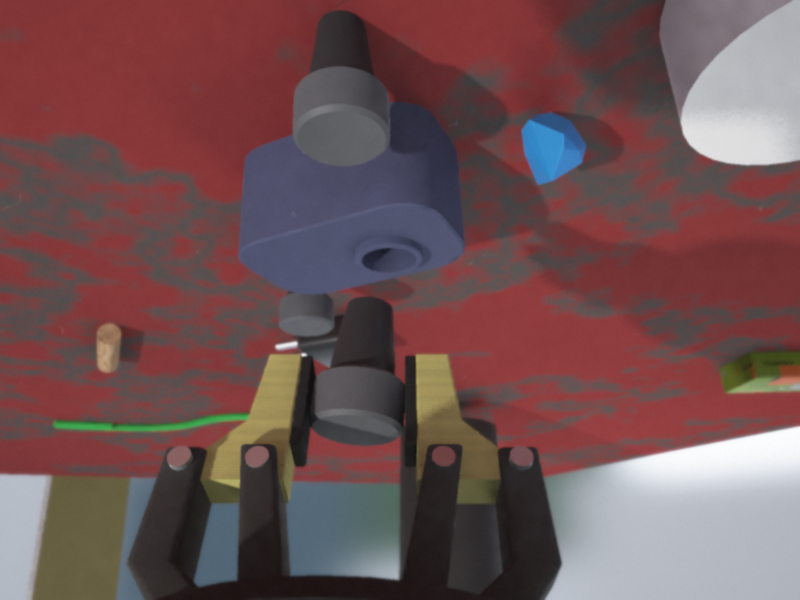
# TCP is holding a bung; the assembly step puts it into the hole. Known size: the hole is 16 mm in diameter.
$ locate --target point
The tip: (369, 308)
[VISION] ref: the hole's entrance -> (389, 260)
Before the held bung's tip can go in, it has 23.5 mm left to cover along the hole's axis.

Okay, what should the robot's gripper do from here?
Swing the bung's tail end 7° right and 9° away from the camera, pivoting on its tip. Shift the bung 5 mm right and 21 mm away from the camera. Then guide it straight in.
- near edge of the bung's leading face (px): (369, 296)
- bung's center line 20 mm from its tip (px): (361, 383)
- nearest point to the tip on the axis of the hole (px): (391, 336)
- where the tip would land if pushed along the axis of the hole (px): (368, 225)
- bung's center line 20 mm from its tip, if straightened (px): (371, 388)
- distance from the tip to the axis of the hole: 22 mm
